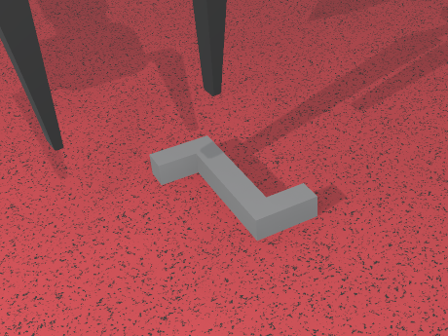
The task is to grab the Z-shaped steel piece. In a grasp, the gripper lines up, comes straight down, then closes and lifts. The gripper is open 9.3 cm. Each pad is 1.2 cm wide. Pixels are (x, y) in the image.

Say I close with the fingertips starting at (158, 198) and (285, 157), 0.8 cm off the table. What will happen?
It's held firmly, and lifts cleanly.
